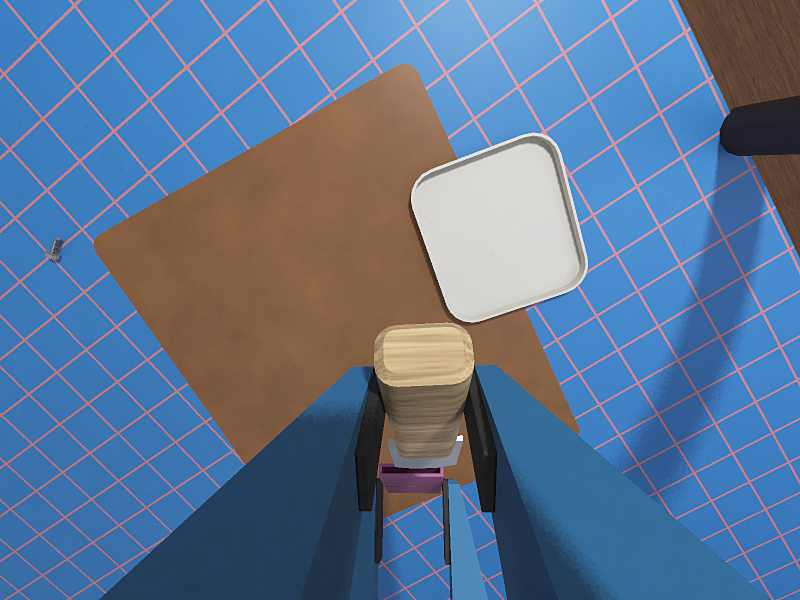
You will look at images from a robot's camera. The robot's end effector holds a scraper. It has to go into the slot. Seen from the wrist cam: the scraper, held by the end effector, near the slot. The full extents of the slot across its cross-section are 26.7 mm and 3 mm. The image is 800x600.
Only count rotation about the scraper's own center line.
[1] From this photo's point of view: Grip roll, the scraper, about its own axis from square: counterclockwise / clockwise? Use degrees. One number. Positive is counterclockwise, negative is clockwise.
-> +2
